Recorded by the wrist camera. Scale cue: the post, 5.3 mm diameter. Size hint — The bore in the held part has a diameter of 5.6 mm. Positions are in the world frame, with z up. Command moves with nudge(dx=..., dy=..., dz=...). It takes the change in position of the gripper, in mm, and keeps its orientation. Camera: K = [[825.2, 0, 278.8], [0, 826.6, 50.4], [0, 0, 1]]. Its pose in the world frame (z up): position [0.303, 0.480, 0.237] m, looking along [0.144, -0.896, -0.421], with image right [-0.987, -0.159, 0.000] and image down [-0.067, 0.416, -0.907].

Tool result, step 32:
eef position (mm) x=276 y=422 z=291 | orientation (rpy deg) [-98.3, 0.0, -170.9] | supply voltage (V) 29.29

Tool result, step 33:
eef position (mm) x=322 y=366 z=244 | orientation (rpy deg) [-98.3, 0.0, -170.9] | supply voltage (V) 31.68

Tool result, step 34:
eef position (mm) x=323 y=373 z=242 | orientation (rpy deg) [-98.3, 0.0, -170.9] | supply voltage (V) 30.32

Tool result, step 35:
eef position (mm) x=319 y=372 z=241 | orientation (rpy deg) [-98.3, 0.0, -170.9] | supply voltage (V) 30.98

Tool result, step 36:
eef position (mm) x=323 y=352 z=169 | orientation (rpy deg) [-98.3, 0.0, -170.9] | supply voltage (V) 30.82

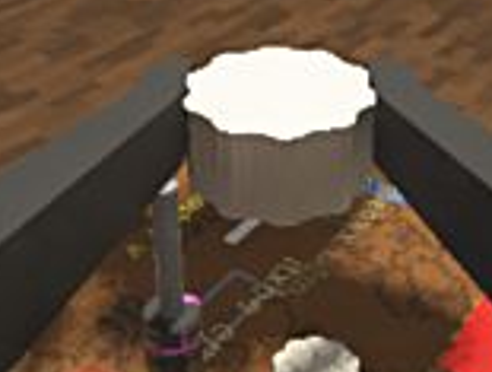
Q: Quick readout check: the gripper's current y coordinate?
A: 352
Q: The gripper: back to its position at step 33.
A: nudge(dx=-1, dy=14, dz=75)
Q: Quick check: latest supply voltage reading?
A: 30.82 V
